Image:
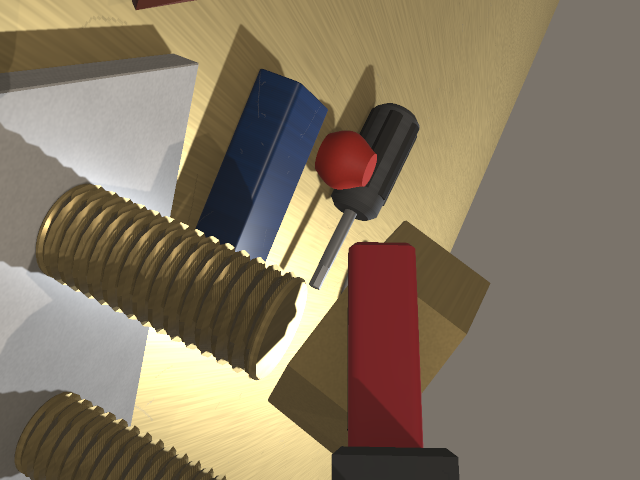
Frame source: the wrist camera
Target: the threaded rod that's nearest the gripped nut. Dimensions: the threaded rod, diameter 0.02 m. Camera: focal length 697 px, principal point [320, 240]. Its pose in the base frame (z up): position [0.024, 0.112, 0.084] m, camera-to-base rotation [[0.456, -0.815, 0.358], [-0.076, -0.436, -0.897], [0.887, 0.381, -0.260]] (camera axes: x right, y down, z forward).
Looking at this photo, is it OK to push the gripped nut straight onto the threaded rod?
No. Swing the gripped nut's tail end 13.0 degrees up in the image and 9.2 degrees toward the camera, pivoting on its leading end. Move the gripped nut 7 mm down in the image and 6 mm away from the camera. Then slide it straight on.

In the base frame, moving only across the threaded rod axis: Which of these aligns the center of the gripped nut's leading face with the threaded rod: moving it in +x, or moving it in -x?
-x

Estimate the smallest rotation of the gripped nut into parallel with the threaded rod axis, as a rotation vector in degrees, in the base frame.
[-12, 10, 0]

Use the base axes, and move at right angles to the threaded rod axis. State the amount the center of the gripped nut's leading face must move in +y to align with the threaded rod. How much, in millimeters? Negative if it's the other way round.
-7

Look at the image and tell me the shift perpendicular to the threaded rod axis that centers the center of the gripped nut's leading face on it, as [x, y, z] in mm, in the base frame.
[-5.1, -7.4, 0.0]
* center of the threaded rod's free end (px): [282, 330]
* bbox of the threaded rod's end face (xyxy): [255, 282, 307, 378]
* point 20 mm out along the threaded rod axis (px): [388, 380]
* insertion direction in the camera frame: [-0.89, -0.38, 0.26]
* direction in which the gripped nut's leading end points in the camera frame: [-0.79, -0.60, 0.13]
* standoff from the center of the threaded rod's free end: 8 mm
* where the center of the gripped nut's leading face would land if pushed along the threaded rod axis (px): [291, 289]
